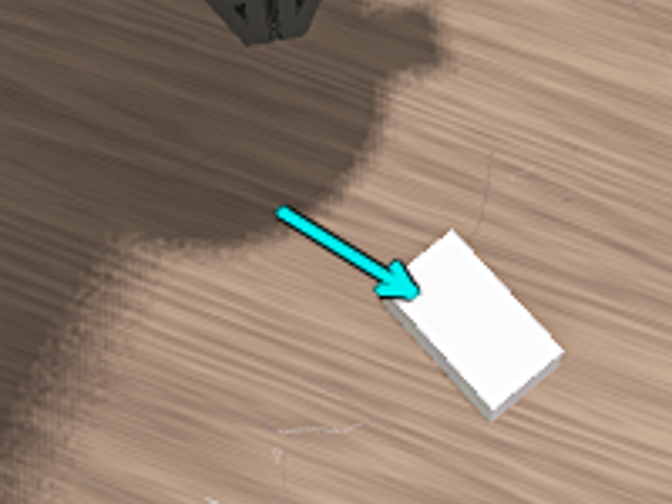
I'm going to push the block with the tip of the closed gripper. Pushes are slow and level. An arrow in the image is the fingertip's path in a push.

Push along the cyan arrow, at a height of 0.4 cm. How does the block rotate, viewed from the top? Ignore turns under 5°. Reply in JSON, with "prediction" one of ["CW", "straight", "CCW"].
{"prediction": "straight"}
